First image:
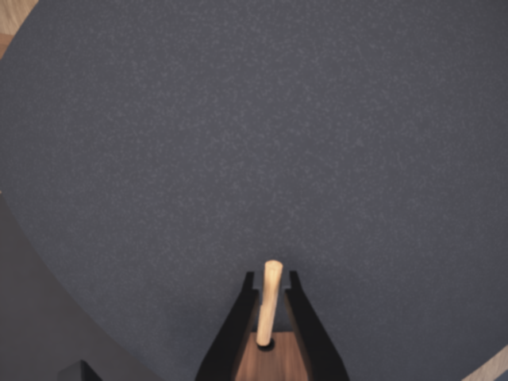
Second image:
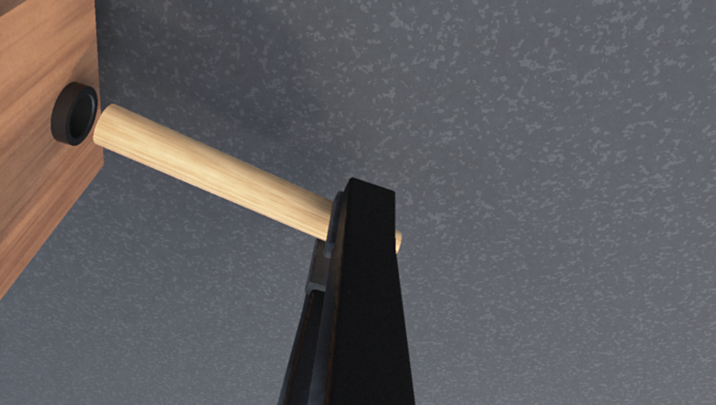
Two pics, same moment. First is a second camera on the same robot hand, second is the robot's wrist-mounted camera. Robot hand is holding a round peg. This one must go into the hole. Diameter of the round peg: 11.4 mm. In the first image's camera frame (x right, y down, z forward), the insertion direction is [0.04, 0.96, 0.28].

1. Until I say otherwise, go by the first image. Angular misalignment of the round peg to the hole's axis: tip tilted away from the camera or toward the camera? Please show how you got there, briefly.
If it were straight, the round peg would be seen about 39° from end-on
It's seen about 37° from end-on
Its rear end leans 39 - 37 = 2° toward the camera, so its tip points away from the camera
Answer: Away
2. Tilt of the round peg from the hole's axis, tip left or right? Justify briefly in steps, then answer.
Tip at (263, 340)
50 mm back along its center line: (268, 302)
If it were straight, that would be at (261, 300)
The difference has a component of 7.2 px right
At about 1.32 px/mm, that's 7.2 / 1.32 = 5.5 mm
Its rear end leans asin(5.5 / 50) = 6° that way, so its tip points left
Answer: Left
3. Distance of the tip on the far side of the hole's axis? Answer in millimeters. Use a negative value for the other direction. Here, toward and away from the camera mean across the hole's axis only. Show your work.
The first image: tip at (263, 340), hole at (266, 343)
The second image: tip at (105, 123), hole at (82, 116)
Let g be the gap along the axis, d the offset away from the first image's camera, and s the offset to the right in the first image
s ≈ -2.6 mm
In the first image it looks 2.5 mm out along the axis: 0.62 g + 0.78 d + 0.01 s = 2.5
In the second image it looks 5.3 mm out along the axis: 0.93 g + 0.26 d + 0.27 s = 5.3
Solving: g = 7.1 mm, d = -2.4 mm
Answer: -2.4
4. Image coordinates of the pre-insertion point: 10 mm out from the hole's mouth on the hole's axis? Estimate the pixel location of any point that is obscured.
(265, 336)
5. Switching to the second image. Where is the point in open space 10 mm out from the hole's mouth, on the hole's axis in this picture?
(121, 129)
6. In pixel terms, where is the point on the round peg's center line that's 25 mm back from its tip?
(198, 164)
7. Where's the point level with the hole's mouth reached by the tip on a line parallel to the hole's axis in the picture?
(76, 114)
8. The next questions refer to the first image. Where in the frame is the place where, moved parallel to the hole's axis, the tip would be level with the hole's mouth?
(263, 345)
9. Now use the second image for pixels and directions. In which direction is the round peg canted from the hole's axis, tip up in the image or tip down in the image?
Up
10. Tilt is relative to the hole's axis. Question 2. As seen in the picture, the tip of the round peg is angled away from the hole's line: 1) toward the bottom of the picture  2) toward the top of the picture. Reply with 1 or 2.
2
